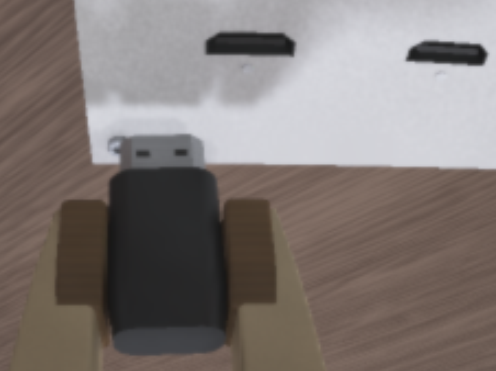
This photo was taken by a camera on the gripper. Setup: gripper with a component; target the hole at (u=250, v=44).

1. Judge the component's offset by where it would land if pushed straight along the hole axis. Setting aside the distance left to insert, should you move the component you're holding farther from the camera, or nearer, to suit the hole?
Nearer

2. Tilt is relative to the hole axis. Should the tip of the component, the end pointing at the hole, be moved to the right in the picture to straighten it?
Yes

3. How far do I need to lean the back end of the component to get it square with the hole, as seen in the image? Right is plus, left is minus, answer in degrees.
-2°

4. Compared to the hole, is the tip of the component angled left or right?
Left.

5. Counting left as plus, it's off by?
15.2 mm

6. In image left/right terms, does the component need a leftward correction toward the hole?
No

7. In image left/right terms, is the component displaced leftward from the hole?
Yes
